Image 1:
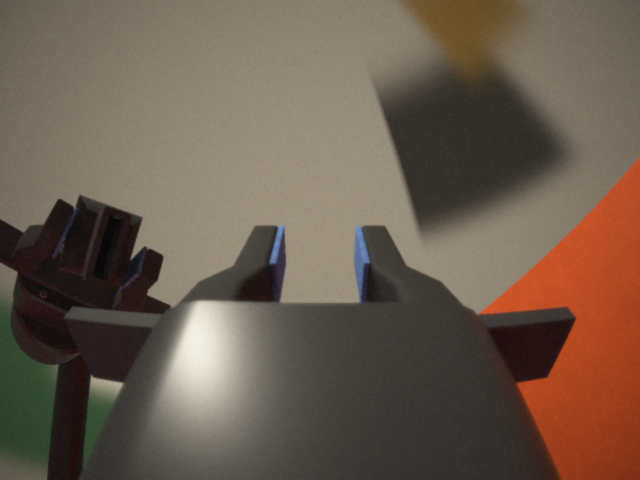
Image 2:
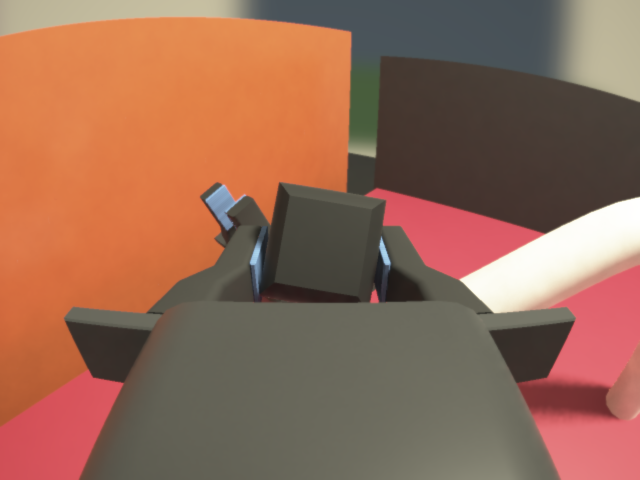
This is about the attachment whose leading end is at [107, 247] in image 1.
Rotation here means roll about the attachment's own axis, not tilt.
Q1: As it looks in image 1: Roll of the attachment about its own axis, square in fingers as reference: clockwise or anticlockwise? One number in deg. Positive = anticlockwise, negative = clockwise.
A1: 10
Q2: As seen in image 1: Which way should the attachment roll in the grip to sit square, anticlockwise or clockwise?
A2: clockwise
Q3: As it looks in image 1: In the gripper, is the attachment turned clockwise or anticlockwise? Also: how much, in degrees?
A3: 10 deg anticlockwise
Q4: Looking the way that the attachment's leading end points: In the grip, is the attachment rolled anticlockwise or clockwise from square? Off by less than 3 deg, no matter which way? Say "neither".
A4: clockwise
